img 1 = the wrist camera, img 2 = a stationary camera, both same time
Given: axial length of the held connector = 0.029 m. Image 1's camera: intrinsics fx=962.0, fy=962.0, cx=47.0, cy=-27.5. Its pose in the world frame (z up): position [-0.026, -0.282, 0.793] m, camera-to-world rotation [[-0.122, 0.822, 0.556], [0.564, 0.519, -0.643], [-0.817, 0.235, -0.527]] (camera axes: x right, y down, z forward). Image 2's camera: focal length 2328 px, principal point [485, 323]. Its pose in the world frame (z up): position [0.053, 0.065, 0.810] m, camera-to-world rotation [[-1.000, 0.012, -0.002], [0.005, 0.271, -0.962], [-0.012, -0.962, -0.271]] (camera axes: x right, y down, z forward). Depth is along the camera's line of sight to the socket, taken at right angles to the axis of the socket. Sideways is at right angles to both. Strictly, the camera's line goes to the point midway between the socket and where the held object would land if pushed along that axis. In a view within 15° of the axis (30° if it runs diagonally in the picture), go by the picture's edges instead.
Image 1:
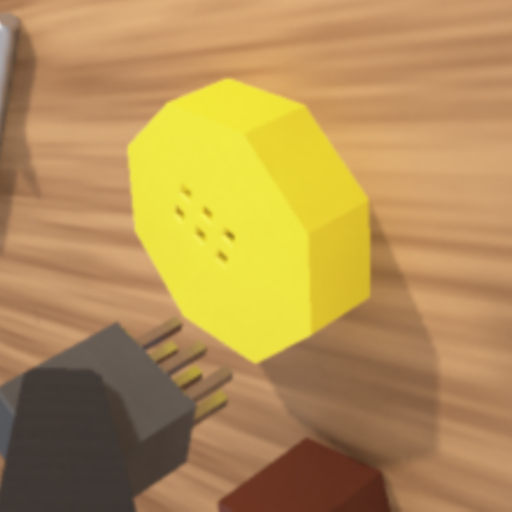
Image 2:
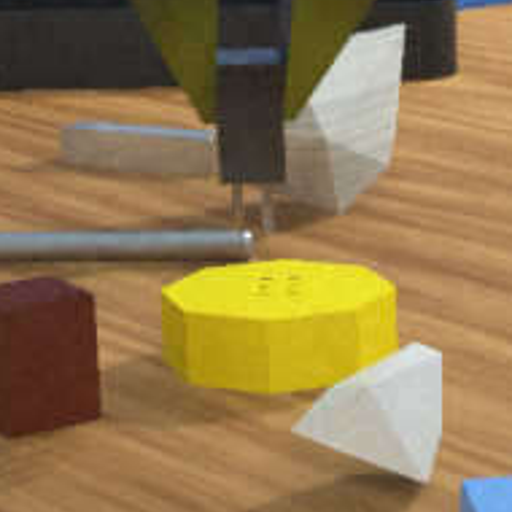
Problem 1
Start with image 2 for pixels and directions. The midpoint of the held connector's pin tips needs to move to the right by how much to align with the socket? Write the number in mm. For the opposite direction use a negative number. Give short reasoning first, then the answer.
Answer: Tip at [253, 224], socket at [277, 285]
Gap along the axis ≈ 15.5 mm
Pushed straight in, it lands at [256, 310]
Its miss has a component of 21.7 px to the left
Scale that way ≈ 5.61 px/mm
Offset = 21.7 / 5.61 = 3.9 mm
So: 3.9

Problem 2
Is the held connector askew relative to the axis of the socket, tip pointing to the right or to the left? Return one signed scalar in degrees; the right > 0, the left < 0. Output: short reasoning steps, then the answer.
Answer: Tip at [253, 224]
20 mm back along its center line: [248, 111]
If it were straight, that would be at [248, 111]
The difference has a component of 0.0 px to the right
At about 5.87 px/mm, that's 0.0 / 5.87 = 0.0 mm
Its tail end leans asin(0.0 / 20) = 0° that way
So: 0

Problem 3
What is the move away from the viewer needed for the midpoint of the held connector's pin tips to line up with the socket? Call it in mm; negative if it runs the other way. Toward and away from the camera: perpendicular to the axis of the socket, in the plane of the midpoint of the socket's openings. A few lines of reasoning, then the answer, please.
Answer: Image 2: tip at [253, 224], socket at [277, 285]
Image 1: tip at [200, 359], socket at [203, 225]
Let g be the gap along the axis, d the offset away from image 2's camera, and s the offset to the right in image 2
s ≈ -3.9 mm
In image 2 it looks 10.7 mm out along the axis: 0.97 g + 0.25 d = 10.7
In image 1 it looks 16.1 mm across the axis (down is positive): -0.83 d - 0.56 s = 16.1
Solving: g = 15.4 mm, d = -16.8 mm
So: 16.8

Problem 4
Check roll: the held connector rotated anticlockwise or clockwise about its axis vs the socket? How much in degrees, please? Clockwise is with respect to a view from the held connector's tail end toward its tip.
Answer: 8° anticlockwise
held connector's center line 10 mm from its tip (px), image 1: [146, 392]
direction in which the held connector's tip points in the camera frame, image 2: [0.01, 0.96, 0.27]
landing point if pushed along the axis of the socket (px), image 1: [276, 313]

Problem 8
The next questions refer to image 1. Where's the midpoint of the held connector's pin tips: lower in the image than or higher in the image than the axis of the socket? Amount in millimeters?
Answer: 16.4 mm lower

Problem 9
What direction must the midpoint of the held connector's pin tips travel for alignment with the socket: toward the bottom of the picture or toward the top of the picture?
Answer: up
